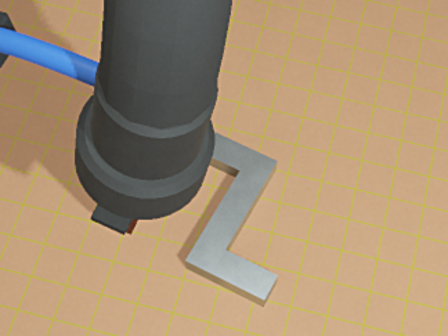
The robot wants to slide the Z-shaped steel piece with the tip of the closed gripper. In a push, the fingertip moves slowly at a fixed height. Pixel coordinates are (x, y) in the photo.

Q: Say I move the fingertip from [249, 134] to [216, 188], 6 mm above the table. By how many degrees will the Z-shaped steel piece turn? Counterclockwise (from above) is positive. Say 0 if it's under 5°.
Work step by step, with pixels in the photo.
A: In the photo, it goes mostly down.
The center of mass is at [232, 213].
The push's line passes left of the center of mass.
Pushing down, left of the center of mass, turns it counterclockwise.
Answer: 12
